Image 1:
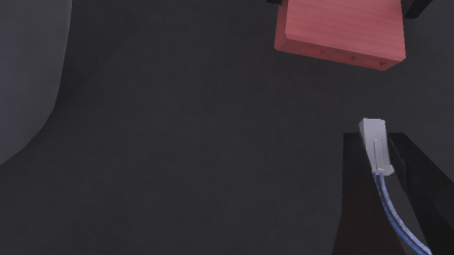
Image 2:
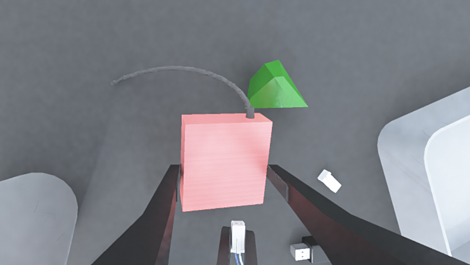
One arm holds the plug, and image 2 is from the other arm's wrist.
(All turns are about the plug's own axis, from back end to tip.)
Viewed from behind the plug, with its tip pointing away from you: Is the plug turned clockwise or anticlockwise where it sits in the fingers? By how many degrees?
Clockwise, 12°
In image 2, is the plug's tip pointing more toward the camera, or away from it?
Toward
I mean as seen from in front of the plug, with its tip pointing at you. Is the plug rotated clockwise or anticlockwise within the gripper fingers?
Anticlockwise
